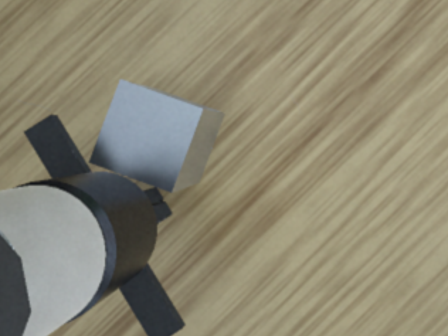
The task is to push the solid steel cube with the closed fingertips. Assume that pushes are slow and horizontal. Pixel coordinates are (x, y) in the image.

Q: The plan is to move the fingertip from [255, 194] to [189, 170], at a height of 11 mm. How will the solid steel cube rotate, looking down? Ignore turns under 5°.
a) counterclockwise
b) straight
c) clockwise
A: c
